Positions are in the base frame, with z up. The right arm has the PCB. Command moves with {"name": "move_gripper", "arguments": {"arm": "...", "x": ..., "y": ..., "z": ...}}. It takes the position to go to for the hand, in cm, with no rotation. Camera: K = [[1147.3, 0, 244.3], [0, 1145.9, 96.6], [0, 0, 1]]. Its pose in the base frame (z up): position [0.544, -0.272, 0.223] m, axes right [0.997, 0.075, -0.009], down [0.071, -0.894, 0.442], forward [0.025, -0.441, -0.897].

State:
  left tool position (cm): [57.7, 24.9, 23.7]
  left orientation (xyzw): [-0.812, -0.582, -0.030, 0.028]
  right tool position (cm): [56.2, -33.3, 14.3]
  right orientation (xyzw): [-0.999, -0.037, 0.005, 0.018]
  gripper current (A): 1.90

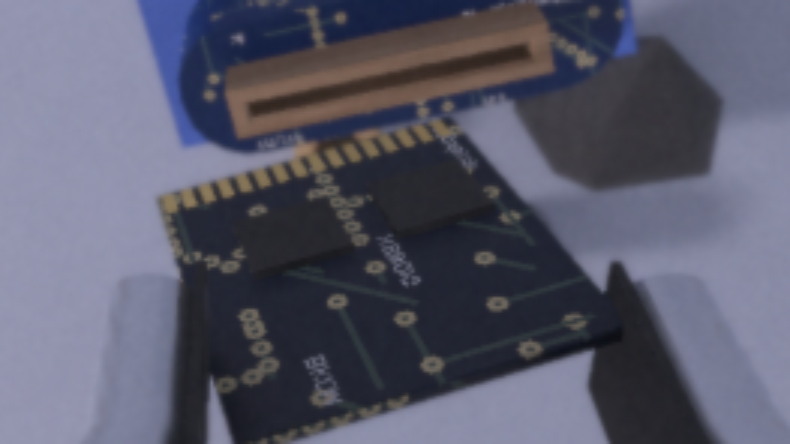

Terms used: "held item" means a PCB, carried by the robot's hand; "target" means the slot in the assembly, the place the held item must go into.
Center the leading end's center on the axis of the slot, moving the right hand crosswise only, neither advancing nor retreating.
{"name": "move_gripper", "arguments": {"arm": "right", "x": 57.2, "y": -33.0, "z": 14.3}}
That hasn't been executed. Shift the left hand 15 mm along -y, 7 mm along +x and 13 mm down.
{"name": "move_gripper", "arguments": {"arm": "left", "x": 58.4, "y": 23.4, "z": 22.4}}
